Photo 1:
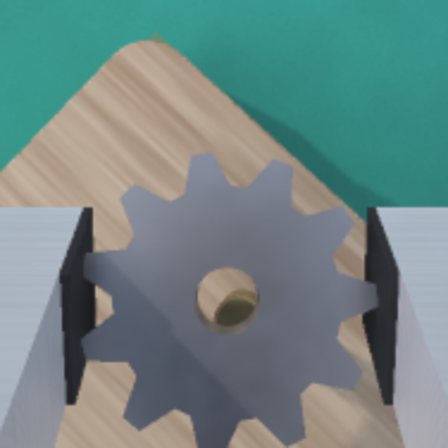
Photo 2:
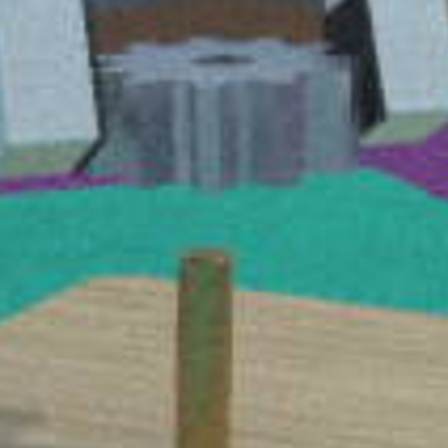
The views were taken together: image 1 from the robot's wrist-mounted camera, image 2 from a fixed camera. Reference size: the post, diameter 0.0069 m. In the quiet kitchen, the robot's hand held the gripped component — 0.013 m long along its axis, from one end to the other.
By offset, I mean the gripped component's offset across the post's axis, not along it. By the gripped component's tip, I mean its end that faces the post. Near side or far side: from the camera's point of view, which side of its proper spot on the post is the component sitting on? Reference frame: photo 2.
Near side
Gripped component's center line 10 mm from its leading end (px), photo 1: (227, 300)
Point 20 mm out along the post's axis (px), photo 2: (207, 95)
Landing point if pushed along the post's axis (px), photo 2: (223, 259)
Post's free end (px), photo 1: (238, 321)
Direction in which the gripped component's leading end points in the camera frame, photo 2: [-0.01, 0.99, 0.16]
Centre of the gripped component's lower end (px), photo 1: (227, 295)
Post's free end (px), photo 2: (205, 252)
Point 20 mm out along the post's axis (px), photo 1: (235, 332)
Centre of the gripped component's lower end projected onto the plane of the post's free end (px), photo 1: (230, 292)
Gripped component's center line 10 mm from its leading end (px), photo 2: (223, 80)

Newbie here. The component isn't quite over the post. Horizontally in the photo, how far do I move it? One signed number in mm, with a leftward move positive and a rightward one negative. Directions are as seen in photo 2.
+2 mm

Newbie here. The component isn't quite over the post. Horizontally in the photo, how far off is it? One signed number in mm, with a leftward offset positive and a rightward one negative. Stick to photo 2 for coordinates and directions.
-2 mm
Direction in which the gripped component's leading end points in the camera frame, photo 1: [0.00, 0.18, 0.98]
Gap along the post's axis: 12 mm
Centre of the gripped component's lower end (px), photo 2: (224, 161)

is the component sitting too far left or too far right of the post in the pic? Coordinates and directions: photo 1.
too far left
